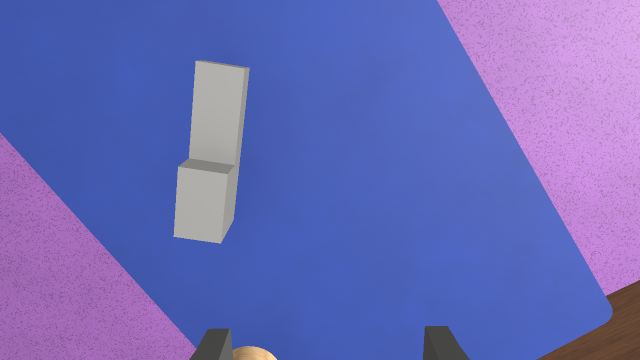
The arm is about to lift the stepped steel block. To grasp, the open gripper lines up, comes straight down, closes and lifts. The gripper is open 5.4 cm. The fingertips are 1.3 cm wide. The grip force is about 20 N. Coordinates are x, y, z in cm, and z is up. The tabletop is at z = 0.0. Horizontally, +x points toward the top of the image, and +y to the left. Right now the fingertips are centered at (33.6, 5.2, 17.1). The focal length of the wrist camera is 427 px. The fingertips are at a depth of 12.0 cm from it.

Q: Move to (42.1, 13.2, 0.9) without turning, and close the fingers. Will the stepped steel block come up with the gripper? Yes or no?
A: No
